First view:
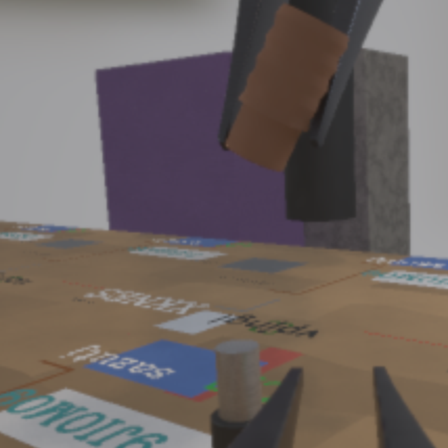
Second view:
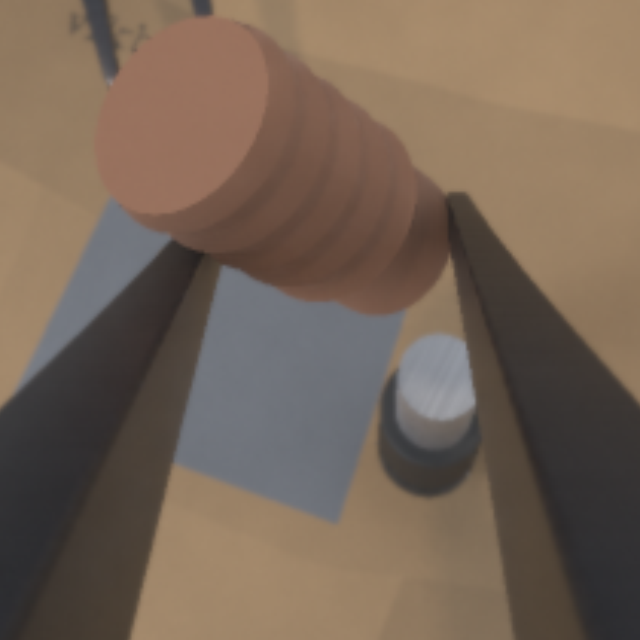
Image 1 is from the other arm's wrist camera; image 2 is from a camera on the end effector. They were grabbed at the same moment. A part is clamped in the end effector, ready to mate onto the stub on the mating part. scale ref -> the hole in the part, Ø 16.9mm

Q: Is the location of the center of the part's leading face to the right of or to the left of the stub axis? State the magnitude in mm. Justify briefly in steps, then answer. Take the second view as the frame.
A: Bottom at [386, 239], stub at [440, 376]
Gap along the axis ≈ 67.0 mm
Pushed straight on, it lands at [381, 370]
Its miss has a component of 59.1 px to the left
Scale that way ≈ 5.36 px/mm
Offset = 59.1 / 5.36 = 11.0 mm
Answer: Left, 11.0 mm
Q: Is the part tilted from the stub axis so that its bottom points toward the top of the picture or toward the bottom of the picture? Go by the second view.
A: Up
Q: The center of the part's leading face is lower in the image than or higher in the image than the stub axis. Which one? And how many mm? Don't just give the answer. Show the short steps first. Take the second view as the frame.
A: Bottom at [386, 239], stub at [440, 376]
Gap along the axis ≈ 67.0 mm
Pushed straight on, it lands at [381, 370]
Its miss has a component of 5.8 px toward the top of the picture
Scale that way ≈ 5.47 px/mm
Offset = 5.8 / 5.47 = 1.1 mm
Answer: Higher, 1.1 mm
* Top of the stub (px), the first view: [237, 346]
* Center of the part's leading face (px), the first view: [254, 157]
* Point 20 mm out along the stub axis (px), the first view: [233, 291]
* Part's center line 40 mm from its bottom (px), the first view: [305, 45]
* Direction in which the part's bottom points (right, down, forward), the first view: [-0.44, 0.86, 0.24]
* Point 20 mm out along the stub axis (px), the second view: [446, 345]
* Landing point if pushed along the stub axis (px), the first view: [264, 349]
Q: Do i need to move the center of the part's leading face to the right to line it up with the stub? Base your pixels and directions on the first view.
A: No
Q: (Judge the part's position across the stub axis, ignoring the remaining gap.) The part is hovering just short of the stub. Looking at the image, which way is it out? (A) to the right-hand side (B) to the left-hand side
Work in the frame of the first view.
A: A
